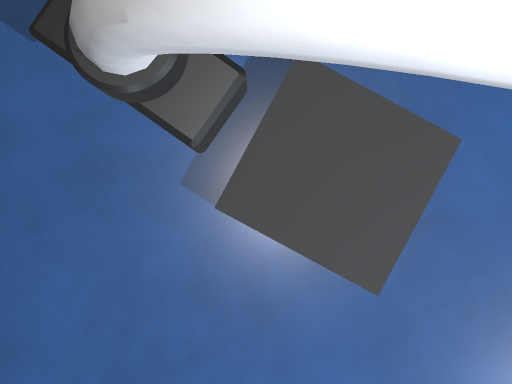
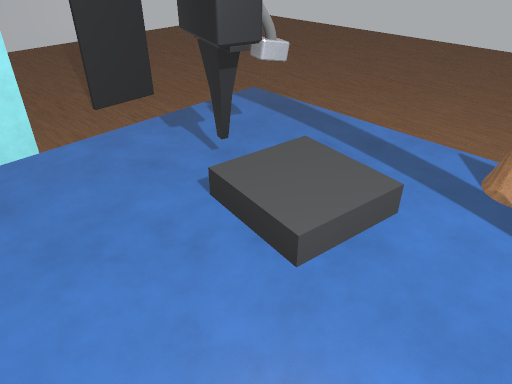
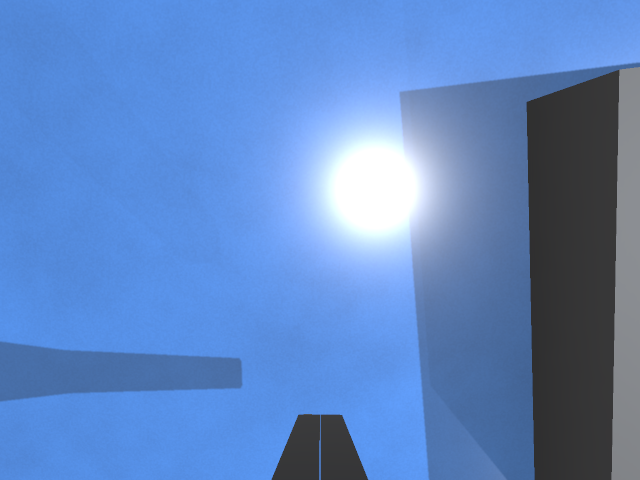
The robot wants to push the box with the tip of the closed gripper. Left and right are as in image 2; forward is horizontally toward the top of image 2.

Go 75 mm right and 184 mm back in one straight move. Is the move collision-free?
No
